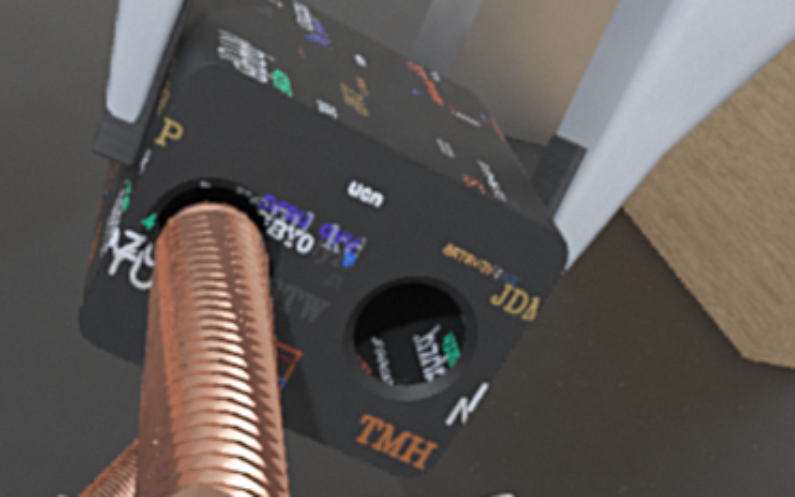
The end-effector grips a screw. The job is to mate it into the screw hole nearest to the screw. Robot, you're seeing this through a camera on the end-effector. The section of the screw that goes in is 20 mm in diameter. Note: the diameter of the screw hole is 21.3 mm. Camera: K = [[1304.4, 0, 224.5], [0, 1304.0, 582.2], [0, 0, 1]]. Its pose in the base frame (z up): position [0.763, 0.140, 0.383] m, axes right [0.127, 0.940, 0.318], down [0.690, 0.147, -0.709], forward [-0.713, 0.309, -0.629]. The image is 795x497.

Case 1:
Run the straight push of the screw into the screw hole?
Yes. It's lined up and straight, so guide it straight in.
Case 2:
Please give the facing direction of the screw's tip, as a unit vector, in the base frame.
[-0.98, 0.16, -0.10]
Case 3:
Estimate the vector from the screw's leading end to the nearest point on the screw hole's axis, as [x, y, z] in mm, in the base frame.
[0.0, 0.0, 0.0]
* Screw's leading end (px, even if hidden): (210, 256)
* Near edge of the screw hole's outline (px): (210, 188)
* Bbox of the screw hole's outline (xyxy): [150, 188, 269, 303]
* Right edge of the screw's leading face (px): (261, 256)
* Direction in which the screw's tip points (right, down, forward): [-0.01, -0.58, 0.81]
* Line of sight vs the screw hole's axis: 21.1 degrees
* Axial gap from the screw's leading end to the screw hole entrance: 4.0 mm
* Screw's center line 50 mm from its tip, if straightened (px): (210, 386)
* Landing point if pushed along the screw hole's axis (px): (210, 247)
